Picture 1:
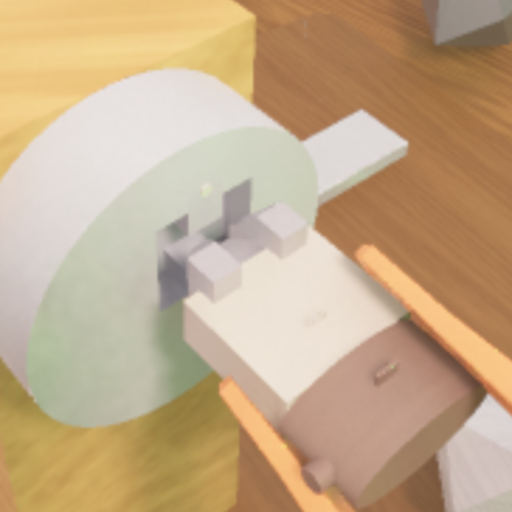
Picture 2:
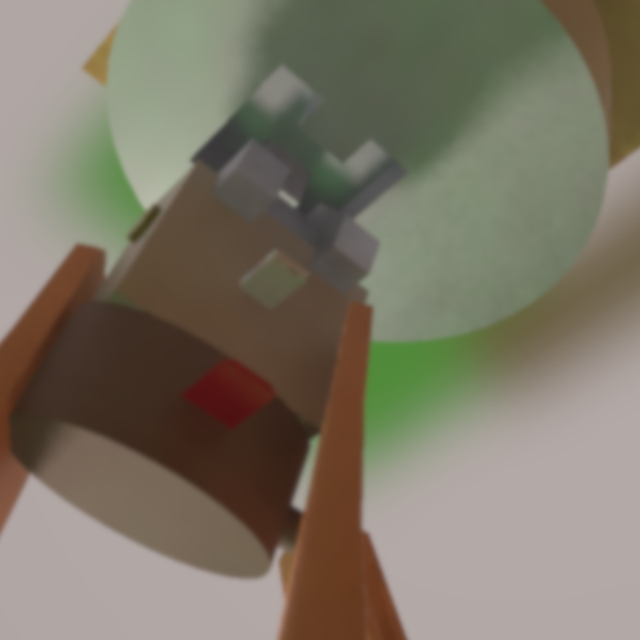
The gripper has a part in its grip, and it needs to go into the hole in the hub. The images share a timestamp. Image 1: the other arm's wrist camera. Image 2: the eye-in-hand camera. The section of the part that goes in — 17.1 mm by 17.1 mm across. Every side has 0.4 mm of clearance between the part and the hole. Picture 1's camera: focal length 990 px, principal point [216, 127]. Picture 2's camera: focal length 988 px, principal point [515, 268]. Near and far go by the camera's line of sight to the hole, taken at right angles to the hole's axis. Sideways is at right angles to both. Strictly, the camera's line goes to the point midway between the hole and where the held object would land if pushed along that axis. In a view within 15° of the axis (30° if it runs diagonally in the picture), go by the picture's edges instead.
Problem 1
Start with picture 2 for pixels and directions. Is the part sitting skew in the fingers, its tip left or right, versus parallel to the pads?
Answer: Right
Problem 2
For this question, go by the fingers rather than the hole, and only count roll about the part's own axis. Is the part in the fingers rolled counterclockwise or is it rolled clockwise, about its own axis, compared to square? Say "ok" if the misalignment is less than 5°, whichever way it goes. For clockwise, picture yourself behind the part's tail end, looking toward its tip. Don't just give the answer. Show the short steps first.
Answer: Across its tip, its midline runs from [246, 188] to [313, 240]
Square in the fingers, that would run from [239, 203] to [321, 226]
So it's rolled about 29° clockwise
=> Clockwise
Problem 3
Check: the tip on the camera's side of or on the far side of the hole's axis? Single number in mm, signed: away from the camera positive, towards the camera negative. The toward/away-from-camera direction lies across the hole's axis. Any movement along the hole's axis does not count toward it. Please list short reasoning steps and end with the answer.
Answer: Picture 2: tip at [280, 214], hole at [298, 166]
Picture 1: tip at [217, 254], hole at [205, 245]
Let g be the gap along the axis, d the offset away from picture 2's camera, and s the offset to the right in picture 2
s ≈ 0.6 mm
In picture 2 it looks 5.7 mm out along the axis: 0.6 g + 0.8 d = 5.7
In picture 1 it looks 2.2 mm out along the axis: 0.85 g - 0.51 d - 0.12 s = 2.2
Solving: g = 4.8 mm, d = 3.5 mm
=> +3.5
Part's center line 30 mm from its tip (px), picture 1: [367, 390]
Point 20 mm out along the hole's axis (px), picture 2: [244, 278]
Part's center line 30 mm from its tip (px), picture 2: [185, 412]
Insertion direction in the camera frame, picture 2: [0.09, -0.62, 0.78]
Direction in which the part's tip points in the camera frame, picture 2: [0.09, -0.62, 0.78]
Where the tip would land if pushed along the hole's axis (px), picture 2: [292, 190]
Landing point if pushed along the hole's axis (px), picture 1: [197, 235]
